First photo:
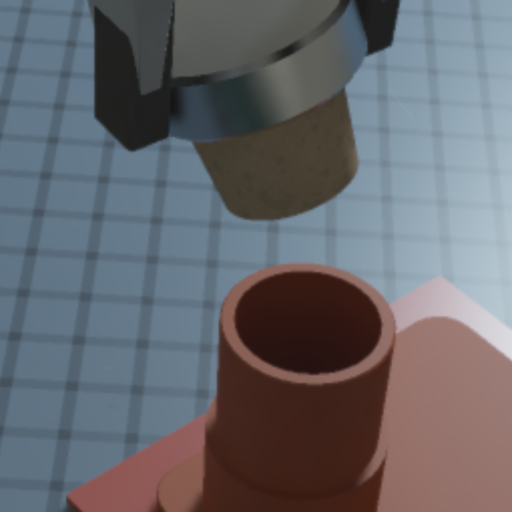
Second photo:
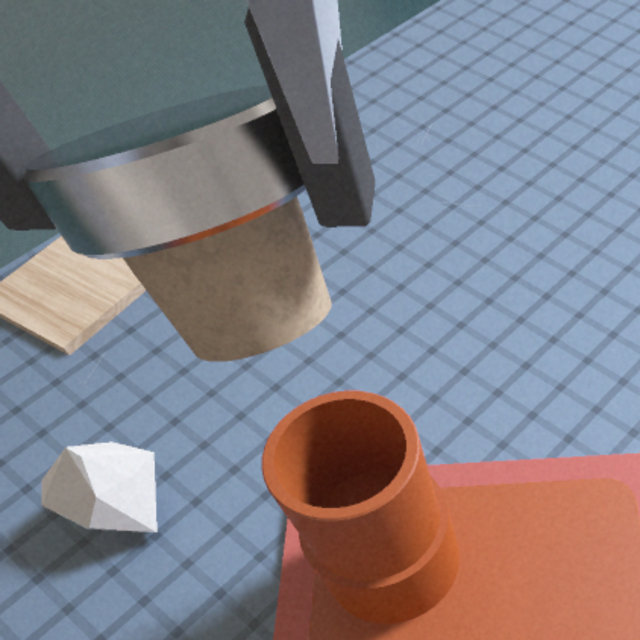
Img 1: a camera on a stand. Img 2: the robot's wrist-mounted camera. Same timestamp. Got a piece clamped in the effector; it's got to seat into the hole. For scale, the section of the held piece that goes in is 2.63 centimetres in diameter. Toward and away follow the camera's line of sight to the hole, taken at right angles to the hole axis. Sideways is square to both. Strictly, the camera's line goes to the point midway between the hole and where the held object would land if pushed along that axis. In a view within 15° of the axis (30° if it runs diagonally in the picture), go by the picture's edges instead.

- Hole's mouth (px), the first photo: (308, 321)
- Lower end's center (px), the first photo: (290, 179)
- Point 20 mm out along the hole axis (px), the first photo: (316, 236)
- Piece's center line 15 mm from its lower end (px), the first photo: (263, 99)
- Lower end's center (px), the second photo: (263, 324)
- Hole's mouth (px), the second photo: (340, 451)
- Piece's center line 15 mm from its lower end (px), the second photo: (214, 231)
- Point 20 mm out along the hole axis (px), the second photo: (309, 387)
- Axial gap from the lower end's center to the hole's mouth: 3.21 cm
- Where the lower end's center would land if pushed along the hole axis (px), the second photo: (321, 439)
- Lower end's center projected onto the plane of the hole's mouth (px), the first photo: (279, 320)
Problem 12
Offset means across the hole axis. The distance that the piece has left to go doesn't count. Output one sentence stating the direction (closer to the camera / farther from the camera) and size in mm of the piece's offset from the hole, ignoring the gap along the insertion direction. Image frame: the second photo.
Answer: The piece is 4.7 mm farther from the camera.
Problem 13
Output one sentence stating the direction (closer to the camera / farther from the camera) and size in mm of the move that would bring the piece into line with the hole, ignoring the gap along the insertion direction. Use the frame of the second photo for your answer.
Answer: Move it 4.7 mm closer to the camera.
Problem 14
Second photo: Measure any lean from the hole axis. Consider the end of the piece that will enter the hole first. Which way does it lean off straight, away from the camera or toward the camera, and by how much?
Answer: Toward the camera, 22°
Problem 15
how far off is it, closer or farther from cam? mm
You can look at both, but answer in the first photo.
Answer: closer, 0.7 mm
